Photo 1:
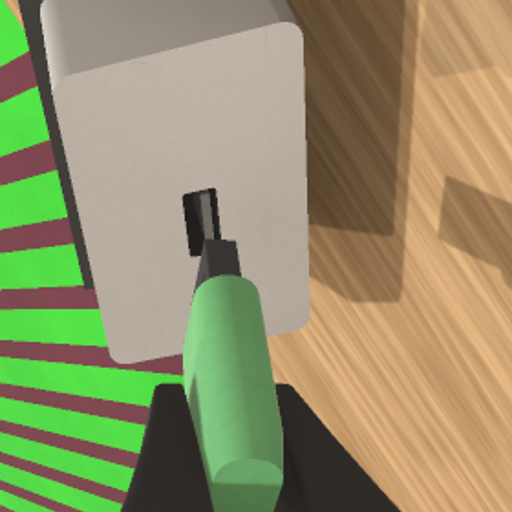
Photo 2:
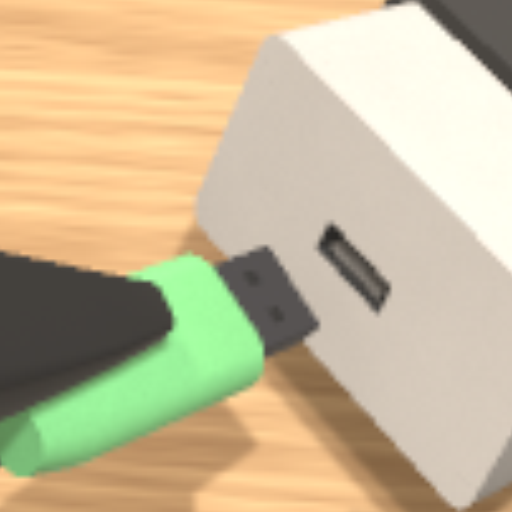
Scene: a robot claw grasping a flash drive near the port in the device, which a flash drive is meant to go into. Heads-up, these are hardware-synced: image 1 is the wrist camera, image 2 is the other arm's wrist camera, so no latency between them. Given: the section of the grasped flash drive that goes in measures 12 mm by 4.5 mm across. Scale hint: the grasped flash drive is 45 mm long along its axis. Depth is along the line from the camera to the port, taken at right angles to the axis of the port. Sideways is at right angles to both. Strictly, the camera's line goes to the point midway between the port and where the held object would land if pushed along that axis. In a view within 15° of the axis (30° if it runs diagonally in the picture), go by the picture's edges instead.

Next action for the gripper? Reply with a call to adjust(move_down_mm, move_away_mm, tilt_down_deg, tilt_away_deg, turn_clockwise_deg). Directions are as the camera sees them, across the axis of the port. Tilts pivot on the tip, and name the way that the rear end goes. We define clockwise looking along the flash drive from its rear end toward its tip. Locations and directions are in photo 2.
adjust(-0.1, 0.8, -1, 8, -15)
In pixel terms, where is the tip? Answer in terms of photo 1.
(213, 272)
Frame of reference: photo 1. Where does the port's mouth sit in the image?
(202, 223)
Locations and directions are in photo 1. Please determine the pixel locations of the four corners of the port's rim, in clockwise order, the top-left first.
(181, 194), (216, 186), (222, 251), (190, 258)
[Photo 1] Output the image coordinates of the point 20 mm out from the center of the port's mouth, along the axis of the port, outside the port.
(227, 309)
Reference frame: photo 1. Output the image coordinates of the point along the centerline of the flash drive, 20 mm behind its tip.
(223, 362)
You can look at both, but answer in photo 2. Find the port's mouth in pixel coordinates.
(353, 267)
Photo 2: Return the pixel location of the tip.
(285, 293)
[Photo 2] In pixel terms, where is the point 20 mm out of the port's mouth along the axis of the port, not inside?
(232, 312)
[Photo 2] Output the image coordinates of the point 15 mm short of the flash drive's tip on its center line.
(199, 327)
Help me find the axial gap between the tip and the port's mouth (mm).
12
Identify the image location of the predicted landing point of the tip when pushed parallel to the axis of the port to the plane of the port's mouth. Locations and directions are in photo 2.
(357, 266)
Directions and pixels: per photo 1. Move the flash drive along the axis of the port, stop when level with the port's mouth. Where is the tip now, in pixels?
(198, 221)
